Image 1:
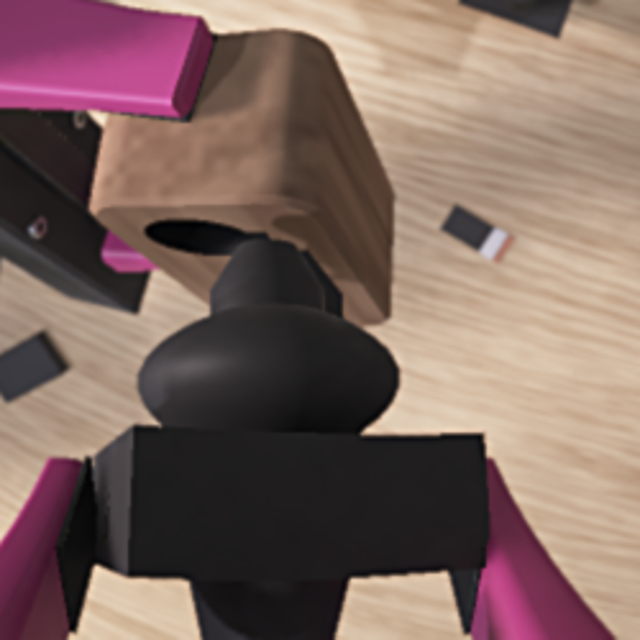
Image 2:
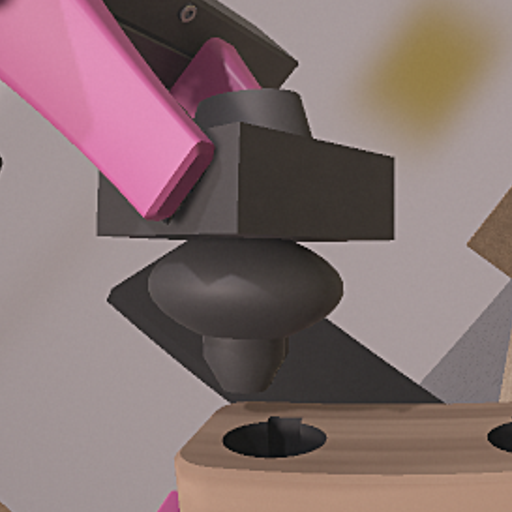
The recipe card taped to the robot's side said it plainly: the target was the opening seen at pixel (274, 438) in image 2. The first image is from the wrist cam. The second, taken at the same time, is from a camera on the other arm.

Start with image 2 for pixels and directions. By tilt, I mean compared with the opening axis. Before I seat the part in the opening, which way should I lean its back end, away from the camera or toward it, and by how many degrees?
Toward the camera, by 5 degrees.

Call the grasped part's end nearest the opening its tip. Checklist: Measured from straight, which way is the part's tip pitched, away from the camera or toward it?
The tip is pitched 5° toward the camera.

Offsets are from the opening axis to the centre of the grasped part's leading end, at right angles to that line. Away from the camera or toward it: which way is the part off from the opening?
away

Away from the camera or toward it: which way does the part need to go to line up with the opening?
toward

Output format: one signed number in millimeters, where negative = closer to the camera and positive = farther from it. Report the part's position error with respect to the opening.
14.9

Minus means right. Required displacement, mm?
-4.6 mm
